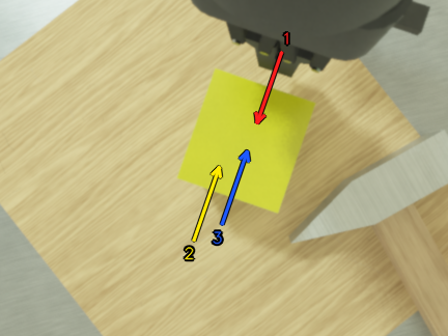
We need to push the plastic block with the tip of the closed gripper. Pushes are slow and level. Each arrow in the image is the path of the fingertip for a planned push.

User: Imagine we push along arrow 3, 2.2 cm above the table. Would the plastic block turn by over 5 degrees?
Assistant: No.

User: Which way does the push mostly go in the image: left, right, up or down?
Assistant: up
